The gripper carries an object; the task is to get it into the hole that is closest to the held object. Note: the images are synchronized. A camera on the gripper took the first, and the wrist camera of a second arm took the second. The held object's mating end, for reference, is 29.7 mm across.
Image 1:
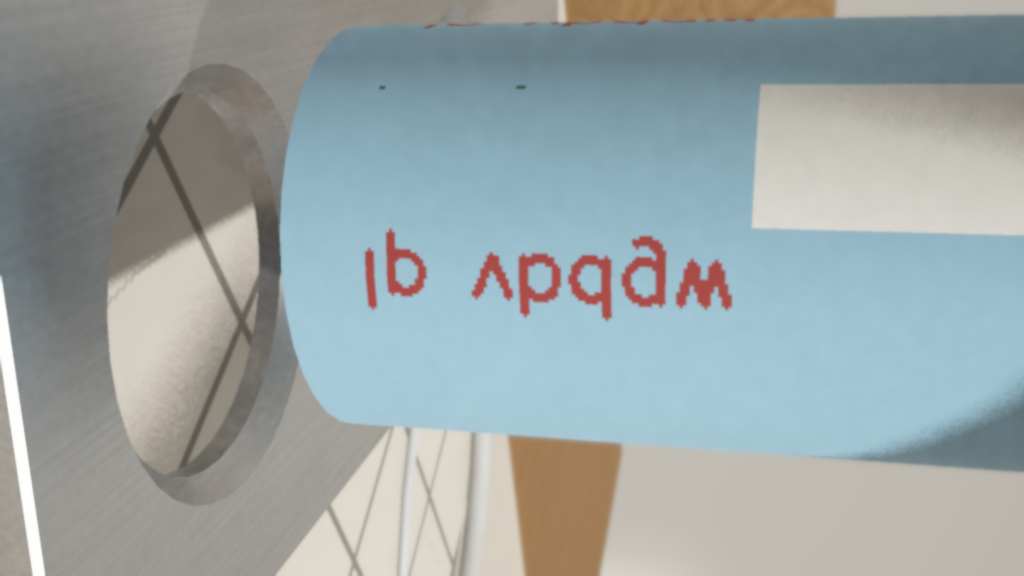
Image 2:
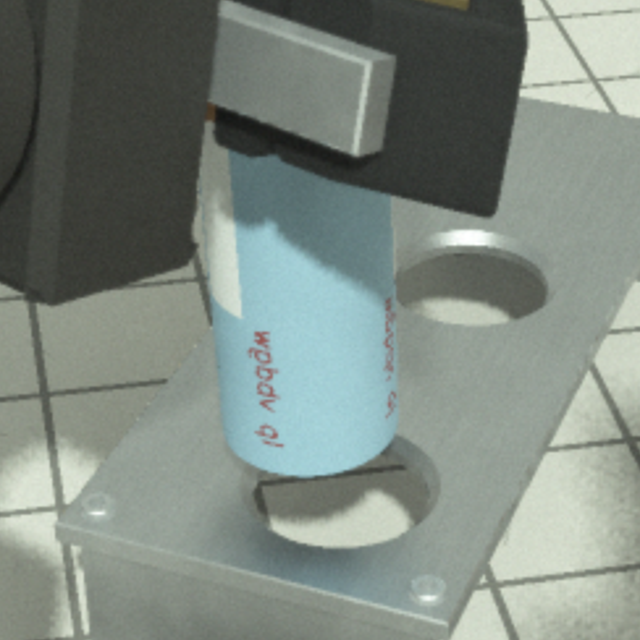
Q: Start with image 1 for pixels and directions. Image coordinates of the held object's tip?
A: [367, 226]

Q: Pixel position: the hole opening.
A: [226, 285]

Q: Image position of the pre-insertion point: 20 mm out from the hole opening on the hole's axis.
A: [471, 298]

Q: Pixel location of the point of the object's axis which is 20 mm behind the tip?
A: [629, 234]

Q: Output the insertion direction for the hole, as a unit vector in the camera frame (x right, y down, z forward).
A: [-0.98, -0.05, 0.21]

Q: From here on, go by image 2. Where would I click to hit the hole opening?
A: [340, 483]

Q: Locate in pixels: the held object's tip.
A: [310, 420]

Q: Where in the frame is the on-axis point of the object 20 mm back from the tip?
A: [304, 323]

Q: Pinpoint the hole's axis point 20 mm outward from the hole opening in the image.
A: [340, 388]

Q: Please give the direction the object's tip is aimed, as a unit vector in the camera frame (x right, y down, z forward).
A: [0.04, 0.76, 0.65]

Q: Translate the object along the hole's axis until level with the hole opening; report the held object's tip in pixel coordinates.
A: [310, 476]

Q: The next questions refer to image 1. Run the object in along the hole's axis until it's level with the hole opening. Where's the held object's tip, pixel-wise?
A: [219, 220]

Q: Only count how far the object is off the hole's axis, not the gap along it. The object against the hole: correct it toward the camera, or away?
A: away

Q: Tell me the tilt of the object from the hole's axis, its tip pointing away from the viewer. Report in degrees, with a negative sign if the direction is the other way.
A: +2.7

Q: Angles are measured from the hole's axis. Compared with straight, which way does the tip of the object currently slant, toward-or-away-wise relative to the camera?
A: Away from the camera

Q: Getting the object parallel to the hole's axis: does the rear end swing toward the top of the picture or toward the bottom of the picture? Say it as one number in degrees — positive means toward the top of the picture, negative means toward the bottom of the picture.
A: -0.7

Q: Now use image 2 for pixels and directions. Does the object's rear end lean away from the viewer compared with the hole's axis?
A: no

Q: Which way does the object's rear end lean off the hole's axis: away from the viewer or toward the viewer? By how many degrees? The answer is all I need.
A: 1.7° toward
